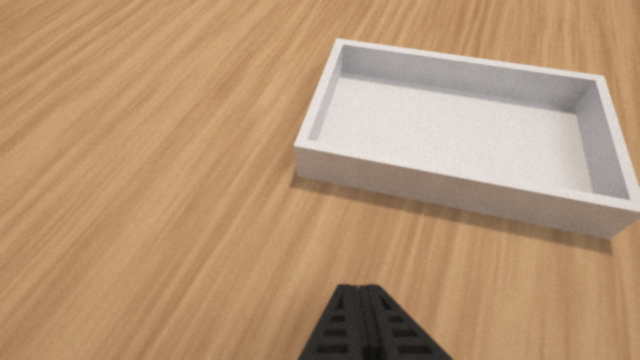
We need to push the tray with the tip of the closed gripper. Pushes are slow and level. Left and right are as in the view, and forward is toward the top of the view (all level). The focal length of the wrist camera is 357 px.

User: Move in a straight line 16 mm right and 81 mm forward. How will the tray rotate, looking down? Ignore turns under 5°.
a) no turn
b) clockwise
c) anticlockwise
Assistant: b

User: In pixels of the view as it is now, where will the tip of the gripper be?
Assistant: [384, 107]

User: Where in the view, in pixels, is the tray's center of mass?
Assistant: [451, 130]

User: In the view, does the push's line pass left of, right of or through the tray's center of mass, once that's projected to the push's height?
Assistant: Left of it
